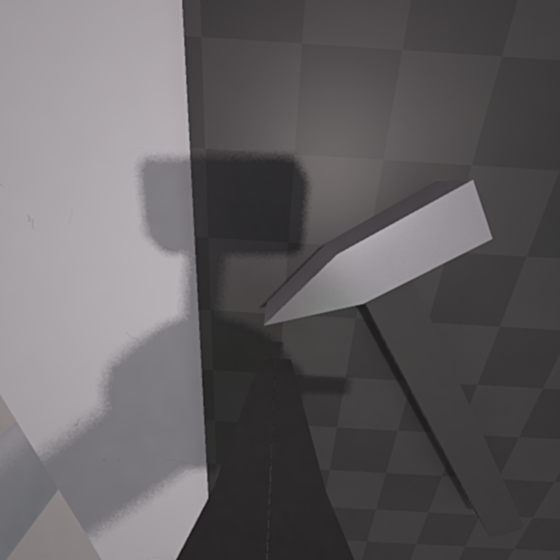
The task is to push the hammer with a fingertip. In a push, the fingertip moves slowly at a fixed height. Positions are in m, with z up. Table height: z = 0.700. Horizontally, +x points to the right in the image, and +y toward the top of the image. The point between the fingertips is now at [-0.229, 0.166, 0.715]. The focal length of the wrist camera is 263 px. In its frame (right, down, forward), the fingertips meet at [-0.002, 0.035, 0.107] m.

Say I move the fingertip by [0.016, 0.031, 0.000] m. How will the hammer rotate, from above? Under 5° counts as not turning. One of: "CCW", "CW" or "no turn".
CW
